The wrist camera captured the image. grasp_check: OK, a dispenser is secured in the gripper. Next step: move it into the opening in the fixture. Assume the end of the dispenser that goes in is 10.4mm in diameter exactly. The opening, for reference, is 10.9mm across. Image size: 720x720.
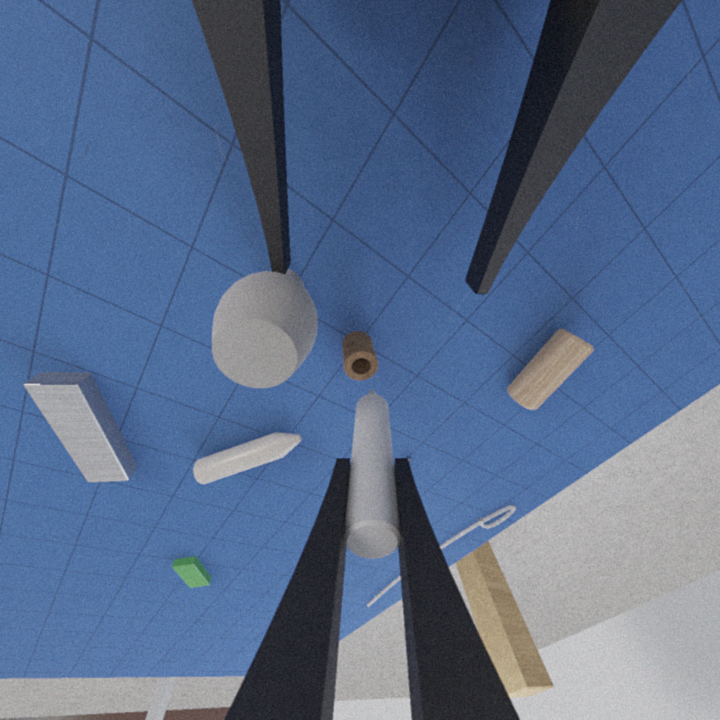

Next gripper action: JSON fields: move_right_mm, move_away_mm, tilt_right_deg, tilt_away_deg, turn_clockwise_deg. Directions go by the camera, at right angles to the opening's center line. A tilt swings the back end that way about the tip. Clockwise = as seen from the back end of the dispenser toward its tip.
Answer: {"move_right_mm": -3.4, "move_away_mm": -15.8, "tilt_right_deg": 6, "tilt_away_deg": 9, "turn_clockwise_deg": 0}
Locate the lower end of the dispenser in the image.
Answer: (372,390)
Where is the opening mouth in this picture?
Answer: (361,366)
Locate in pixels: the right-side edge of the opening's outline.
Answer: (370,364)
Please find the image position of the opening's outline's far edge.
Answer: (362,374)
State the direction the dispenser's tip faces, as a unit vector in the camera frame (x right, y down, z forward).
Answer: [0.00, -0.41, 0.91]
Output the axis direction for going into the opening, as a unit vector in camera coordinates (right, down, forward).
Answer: [-0.13, -0.53, 0.84]
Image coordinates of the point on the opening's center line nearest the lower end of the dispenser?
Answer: (361,369)
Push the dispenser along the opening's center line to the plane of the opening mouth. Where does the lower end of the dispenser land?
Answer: (371,387)
